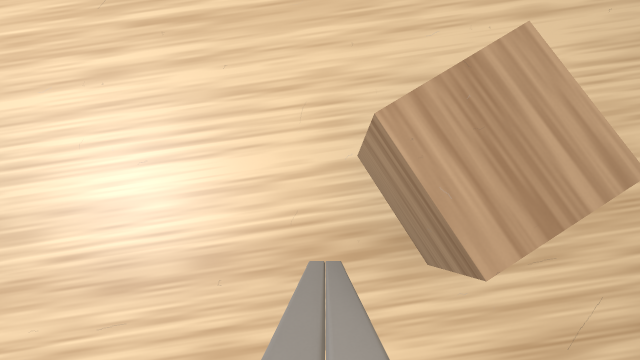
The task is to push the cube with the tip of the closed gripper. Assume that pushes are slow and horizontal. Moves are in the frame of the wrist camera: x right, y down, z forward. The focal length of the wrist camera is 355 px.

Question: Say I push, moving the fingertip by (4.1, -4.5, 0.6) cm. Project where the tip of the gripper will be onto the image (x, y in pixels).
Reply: (428, 155)

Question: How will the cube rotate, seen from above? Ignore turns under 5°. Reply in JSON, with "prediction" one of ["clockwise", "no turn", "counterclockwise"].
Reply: {"prediction": "clockwise"}
